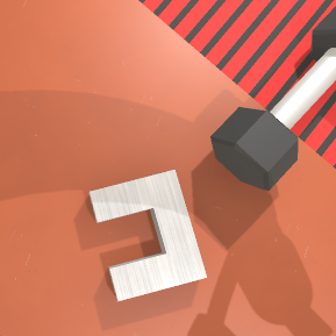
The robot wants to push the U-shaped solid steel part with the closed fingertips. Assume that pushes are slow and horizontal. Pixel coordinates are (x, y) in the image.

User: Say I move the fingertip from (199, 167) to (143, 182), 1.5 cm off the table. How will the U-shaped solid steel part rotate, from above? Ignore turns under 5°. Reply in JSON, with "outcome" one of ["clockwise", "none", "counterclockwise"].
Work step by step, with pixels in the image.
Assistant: In the image, it goes mostly left.
The center of mass is at (151, 232).
The push's line passes above the center of mass.
Pushing left, above the center of mass, turns it counterclockwise.
Answer: {"outcome": "counterclockwise"}
